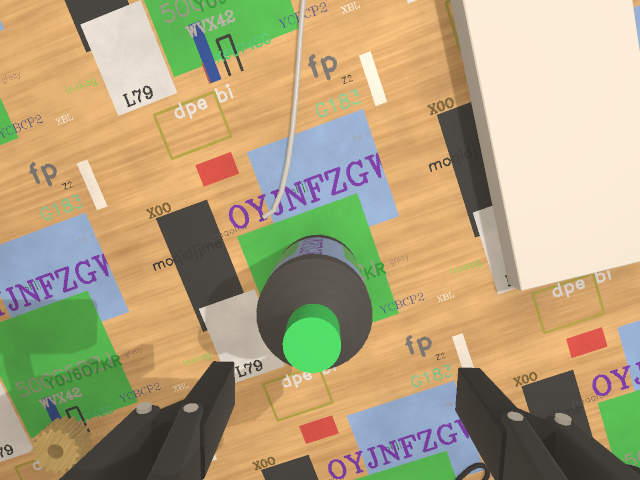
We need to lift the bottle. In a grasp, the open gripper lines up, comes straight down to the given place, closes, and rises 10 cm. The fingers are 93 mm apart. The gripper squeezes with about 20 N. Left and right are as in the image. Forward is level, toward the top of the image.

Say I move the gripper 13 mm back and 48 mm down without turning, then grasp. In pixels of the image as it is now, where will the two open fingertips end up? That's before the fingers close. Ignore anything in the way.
(254, 363) and (427, 367)

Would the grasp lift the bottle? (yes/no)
no

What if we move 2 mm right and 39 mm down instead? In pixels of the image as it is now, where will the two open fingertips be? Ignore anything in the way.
(254, 347) and (436, 351)

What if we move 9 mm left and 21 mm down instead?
(225, 361) and (423, 366)

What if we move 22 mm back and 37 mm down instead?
(251, 388) and (432, 393)

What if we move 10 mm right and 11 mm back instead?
(258, 409) and (478, 415)
